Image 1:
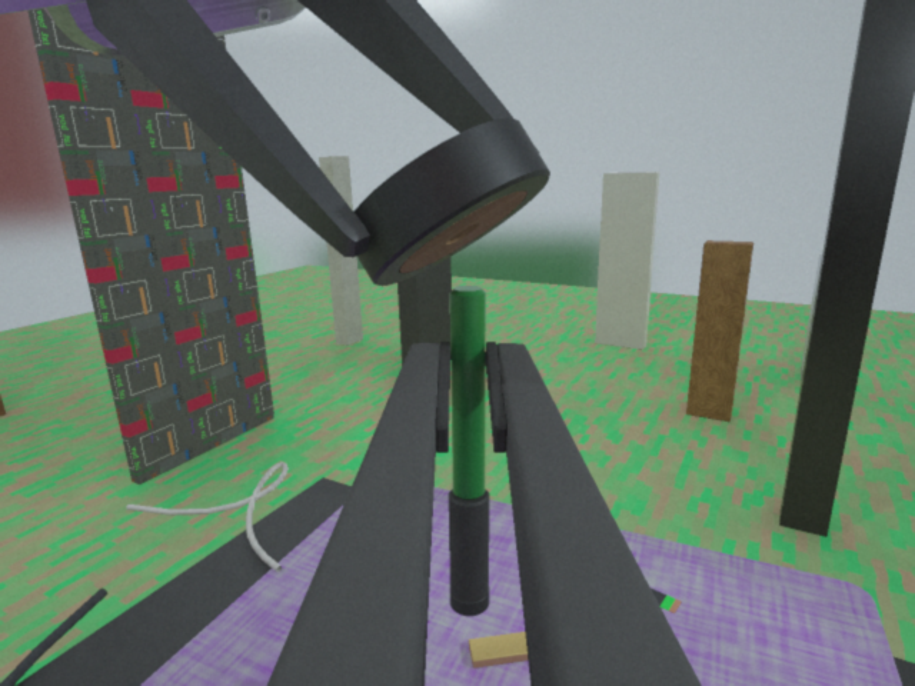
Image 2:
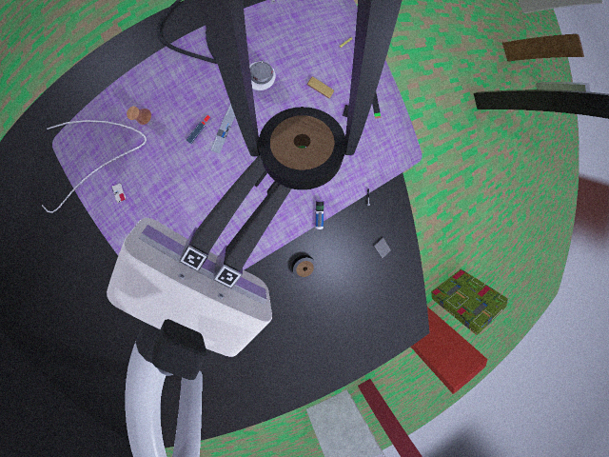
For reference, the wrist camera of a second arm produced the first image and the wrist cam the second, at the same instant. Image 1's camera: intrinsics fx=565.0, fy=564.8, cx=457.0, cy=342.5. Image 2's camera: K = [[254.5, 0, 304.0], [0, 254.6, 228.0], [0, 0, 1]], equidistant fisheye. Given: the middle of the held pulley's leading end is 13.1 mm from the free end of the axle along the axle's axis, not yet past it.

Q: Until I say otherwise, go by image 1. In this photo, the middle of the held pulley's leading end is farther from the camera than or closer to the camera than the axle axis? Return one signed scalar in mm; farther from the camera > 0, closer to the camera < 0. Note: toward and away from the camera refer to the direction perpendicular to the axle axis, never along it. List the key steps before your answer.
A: Image 1: leading end at (463, 233), axle at (467, 288)
Image 2: leading end at (302, 152), axle at (300, 149)
Let g be the gap along the axis, d the offset away from image 1's camera, and s the offset to the right in image 1
s ≈ -1.0 mm
In image 1 it looks 12.3 mm out along the axis: 0.98 g + 0.2 d = 12.3
In image 2 it looks 1.7 mm across the axis (down is positive): -0.85 d + 0.53 s = 1.7
Solving: g = 13.1 mm, d = -2.6 mm
Final answer: -2.6

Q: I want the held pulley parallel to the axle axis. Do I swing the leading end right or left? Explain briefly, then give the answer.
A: Leading end at (463, 233)
10 mm back along its center line: (440, 196)
If it were straight, that would be at (462, 188)
The difference has a component of 22.8 px left
At about 4.45 px/mm, that's 22.8 / 4.45 = 5.1 mm
Its rear end leans asin(5.1 / 10) = 31° that way, so its leading end points right
Final answer: left

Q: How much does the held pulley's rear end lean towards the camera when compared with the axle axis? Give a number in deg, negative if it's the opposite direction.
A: -17

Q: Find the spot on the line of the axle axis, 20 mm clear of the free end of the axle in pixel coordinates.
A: (467, 201)

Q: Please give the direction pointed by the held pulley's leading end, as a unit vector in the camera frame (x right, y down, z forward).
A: [0.52, 0.86, 0.00]

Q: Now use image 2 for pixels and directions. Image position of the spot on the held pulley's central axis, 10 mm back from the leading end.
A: (302, 143)

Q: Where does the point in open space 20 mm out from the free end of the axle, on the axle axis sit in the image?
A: (310, 150)

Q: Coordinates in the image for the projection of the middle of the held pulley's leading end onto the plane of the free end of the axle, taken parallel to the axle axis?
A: (296, 151)

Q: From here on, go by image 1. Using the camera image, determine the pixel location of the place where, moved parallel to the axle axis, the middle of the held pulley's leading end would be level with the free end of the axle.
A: (463, 290)

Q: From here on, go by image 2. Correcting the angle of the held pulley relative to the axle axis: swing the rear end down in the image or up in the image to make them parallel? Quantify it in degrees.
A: 28 deg down

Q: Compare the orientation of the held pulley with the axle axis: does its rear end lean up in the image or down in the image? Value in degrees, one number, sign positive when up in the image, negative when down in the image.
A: 28
